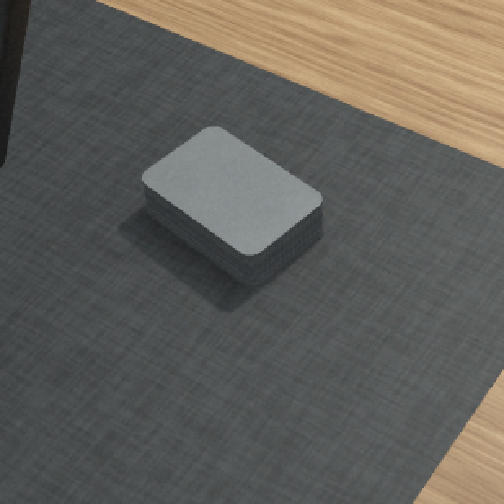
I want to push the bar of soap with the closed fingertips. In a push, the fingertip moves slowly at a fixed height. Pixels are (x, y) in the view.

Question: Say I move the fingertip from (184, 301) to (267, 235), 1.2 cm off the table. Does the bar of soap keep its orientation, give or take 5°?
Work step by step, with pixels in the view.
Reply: In the view, it goes mostly right.
The center of mass is at (233, 204).
The push's line passes below the center of mass.
Pushing right, below the center of mass, turns it counterclockwise.
Answer: No.
